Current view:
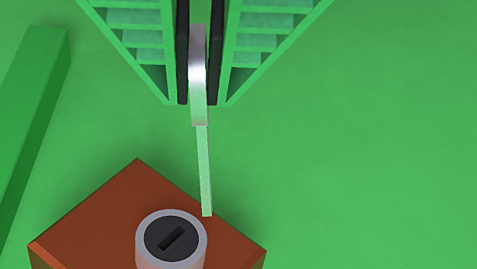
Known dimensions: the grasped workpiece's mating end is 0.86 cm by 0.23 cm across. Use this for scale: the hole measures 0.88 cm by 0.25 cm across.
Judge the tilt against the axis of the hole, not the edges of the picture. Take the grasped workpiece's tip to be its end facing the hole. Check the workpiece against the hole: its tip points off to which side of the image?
Right

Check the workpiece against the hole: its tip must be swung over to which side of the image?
Left

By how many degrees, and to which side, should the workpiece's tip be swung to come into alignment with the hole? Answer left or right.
8 degrees, left

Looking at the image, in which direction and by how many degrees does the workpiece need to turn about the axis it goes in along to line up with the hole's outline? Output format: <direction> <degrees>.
clockwise 39

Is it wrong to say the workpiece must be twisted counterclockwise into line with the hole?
Yes

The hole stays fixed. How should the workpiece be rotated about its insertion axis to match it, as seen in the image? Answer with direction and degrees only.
clockwise 39 degrees

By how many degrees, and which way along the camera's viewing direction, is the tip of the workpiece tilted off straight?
6° toward the camera

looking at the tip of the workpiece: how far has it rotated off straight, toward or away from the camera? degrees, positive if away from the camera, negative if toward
-6°

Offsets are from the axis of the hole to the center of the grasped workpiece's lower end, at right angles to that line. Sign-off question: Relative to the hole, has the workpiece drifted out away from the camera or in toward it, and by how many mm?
Out away from the camera, 2 mm

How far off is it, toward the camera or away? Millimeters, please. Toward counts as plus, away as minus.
-2 mm

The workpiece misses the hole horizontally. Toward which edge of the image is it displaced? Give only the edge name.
right

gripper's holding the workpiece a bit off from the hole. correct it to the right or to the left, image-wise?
to the left
